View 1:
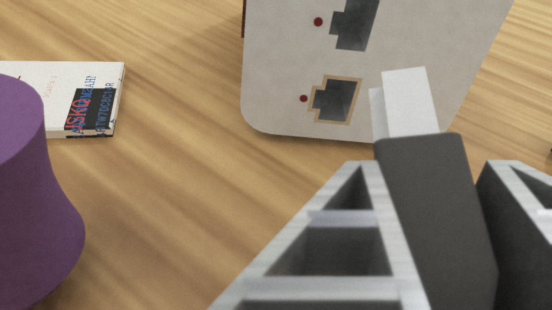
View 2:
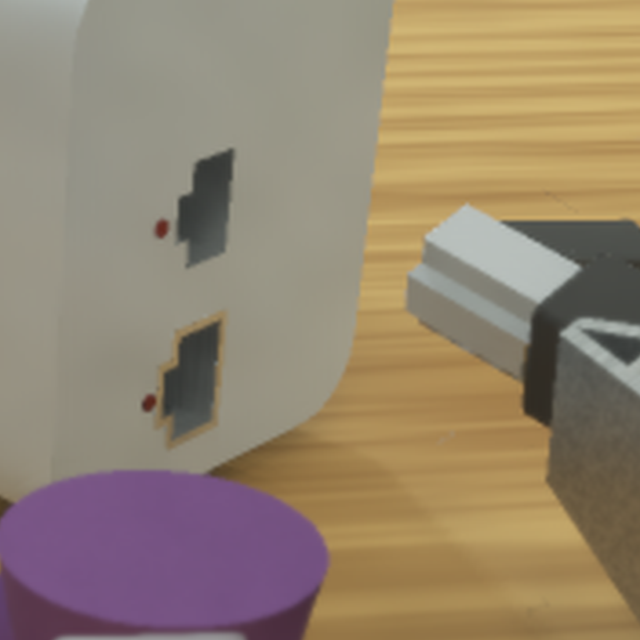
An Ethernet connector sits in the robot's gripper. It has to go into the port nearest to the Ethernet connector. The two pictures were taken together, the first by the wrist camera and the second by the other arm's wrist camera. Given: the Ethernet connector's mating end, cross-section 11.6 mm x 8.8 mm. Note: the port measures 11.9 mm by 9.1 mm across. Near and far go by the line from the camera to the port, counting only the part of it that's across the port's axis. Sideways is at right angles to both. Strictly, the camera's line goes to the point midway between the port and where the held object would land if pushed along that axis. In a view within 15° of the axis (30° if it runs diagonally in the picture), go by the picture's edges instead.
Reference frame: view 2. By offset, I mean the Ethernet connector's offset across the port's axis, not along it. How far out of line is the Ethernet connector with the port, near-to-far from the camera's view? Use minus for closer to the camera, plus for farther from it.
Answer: +4 mm
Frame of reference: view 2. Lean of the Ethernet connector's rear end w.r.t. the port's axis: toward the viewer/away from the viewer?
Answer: Away
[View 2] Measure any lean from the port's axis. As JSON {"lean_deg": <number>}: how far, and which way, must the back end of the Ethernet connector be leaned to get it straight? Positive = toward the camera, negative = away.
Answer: {"lean_deg": 2}
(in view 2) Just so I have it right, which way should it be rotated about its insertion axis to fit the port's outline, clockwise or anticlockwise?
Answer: Clockwise
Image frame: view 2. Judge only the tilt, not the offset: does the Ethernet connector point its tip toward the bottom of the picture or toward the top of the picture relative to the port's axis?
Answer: Up
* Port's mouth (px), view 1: x=356, y=25
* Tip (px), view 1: x=402, y=94
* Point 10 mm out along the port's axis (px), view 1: x=363, y=47
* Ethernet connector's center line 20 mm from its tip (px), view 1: x=419, y=194
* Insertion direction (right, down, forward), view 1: [0.01, -0.67, 0.74]
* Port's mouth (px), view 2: x=210, y=208
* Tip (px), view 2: x=440, y=263
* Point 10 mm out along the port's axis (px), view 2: x=286, y=233
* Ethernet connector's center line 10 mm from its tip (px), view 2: x=519, y=308
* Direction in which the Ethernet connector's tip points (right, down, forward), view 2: [-0.69, -0.52, 0.51]
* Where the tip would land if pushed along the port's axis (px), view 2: x=234, y=196
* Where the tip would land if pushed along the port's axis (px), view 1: x=375, y=26
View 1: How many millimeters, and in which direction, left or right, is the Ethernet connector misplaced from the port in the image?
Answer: 4 mm, right
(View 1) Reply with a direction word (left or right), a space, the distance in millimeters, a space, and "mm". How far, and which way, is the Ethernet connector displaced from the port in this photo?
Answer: right 4 mm
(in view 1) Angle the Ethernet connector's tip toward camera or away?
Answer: away
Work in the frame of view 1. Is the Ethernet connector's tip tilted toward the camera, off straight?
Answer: Yes.
